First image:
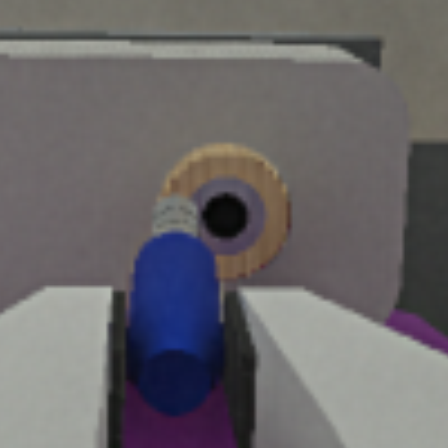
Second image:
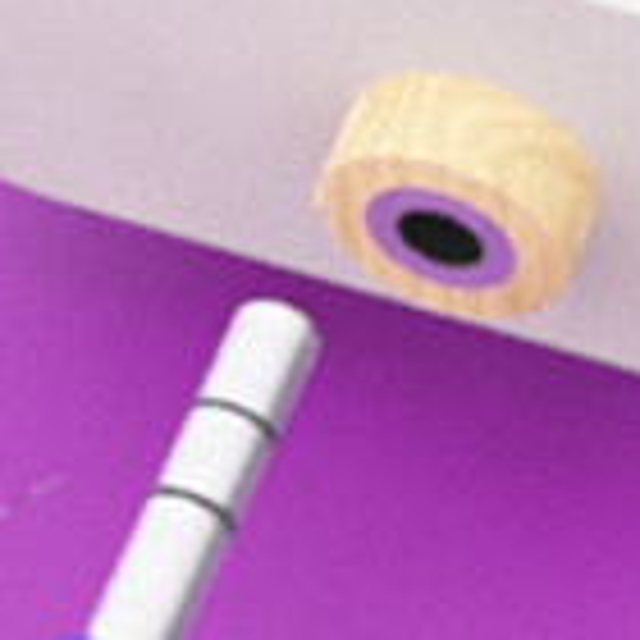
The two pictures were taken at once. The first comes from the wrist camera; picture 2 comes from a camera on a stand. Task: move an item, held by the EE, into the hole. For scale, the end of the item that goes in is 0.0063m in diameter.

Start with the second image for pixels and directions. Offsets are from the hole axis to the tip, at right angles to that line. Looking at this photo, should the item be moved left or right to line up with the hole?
It should be moved right.

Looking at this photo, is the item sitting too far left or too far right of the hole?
It's sitting too far left.

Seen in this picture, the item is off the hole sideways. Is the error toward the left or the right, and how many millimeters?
Toward the left, 8 mm
